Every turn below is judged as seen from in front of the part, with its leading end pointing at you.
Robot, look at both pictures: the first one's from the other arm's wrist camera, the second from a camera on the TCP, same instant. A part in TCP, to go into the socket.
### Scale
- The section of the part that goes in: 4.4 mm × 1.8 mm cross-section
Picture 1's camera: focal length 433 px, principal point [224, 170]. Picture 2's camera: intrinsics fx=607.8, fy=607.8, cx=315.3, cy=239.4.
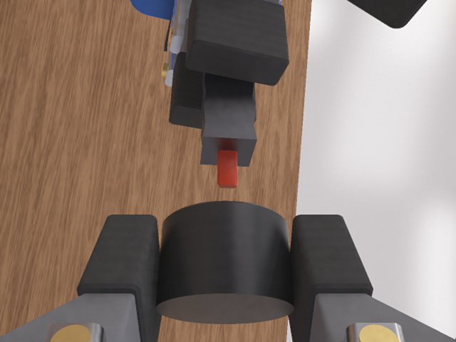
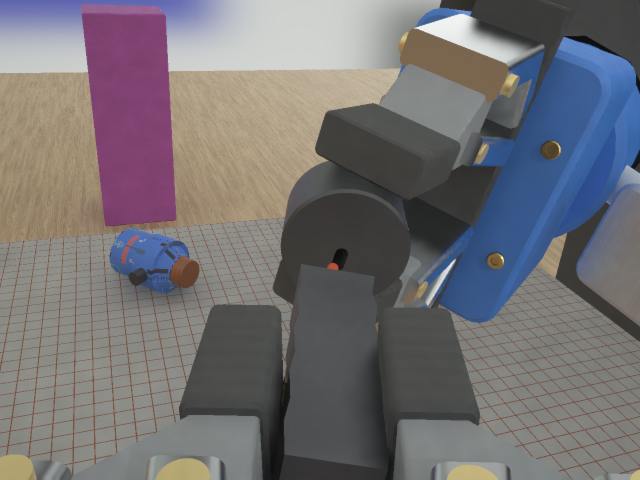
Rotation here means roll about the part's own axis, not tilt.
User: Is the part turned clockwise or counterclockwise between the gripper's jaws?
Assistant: Counterclockwise
